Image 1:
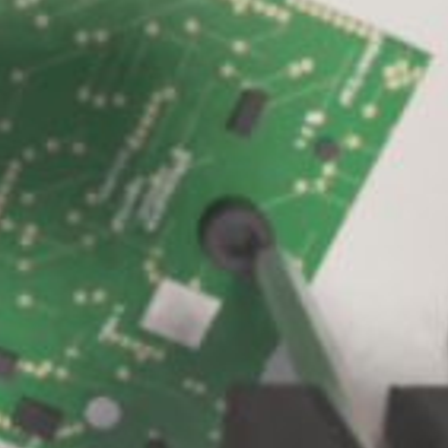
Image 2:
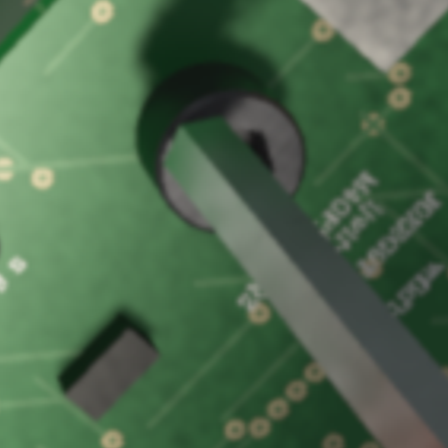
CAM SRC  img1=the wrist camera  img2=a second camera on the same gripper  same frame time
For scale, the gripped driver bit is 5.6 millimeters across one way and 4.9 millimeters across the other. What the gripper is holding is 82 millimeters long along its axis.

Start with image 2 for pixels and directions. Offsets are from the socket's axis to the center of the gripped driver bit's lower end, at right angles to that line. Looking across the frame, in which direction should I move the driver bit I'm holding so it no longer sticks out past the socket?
To the right.

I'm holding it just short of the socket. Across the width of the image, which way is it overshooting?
To the left.

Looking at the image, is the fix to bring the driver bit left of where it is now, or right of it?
The fix is to bring it right.

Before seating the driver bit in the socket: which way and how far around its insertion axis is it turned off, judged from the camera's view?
counterclockwise 22°

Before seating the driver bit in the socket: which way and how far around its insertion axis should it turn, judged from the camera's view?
clockwise 22°

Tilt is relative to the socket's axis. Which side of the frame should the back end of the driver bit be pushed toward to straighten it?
Left

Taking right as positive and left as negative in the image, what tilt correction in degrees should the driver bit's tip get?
4°

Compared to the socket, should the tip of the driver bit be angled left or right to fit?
Right.

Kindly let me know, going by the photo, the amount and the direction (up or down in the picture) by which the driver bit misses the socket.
Up, 2.5 mm

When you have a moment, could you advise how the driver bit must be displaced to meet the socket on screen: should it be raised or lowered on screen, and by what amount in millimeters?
Lowered, 2.5 mm

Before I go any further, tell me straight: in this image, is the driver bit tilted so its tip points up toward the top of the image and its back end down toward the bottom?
Yes

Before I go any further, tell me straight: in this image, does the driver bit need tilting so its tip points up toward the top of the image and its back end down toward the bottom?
No
